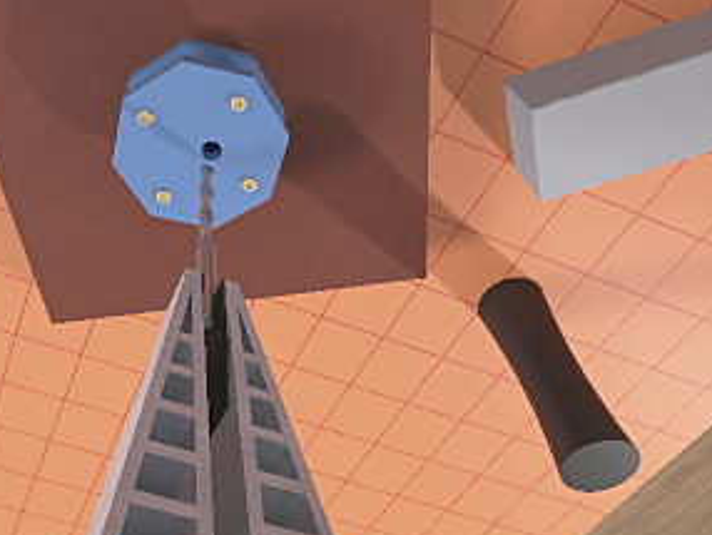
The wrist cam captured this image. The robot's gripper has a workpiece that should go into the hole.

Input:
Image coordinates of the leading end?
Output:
(207, 167)
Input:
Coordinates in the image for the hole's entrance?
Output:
(211, 151)
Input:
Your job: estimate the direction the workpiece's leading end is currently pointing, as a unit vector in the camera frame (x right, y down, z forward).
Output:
[0.01, -0.70, 0.71]
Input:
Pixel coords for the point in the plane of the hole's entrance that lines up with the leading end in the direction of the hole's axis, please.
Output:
(207, 163)
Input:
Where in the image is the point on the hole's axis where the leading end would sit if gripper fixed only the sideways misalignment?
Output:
(211, 155)
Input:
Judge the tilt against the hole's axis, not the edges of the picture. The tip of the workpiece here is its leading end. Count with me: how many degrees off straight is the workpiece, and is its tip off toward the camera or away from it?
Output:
7.9 degrees, toward the camera.
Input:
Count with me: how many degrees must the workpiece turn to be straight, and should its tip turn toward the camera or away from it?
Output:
7.9 degrees, away from the camera.
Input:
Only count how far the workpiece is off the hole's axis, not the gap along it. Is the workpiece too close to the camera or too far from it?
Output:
Too far
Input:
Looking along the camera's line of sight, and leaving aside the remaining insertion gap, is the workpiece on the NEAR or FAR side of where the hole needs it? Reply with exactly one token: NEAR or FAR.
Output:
FAR
